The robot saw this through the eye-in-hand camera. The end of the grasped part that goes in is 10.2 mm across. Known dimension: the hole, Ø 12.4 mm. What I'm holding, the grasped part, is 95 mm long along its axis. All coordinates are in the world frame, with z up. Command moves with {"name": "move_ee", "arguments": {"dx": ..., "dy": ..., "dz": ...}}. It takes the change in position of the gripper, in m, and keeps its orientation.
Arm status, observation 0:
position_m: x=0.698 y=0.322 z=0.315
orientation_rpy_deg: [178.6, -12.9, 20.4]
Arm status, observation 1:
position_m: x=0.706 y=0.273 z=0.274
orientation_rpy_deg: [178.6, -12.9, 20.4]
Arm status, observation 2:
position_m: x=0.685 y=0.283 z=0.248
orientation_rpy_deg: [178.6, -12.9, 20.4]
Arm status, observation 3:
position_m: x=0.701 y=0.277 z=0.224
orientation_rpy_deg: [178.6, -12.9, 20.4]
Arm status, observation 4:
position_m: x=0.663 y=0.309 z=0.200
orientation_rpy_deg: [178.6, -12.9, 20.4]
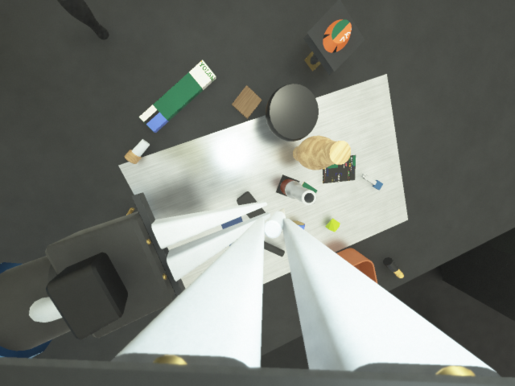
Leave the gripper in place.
{"name": "move_ee", "arguments": {"dx": 0.000, "dy": 0.000, "dz": 0.000}}

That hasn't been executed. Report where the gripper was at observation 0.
x=0.698 y=0.322 z=0.315
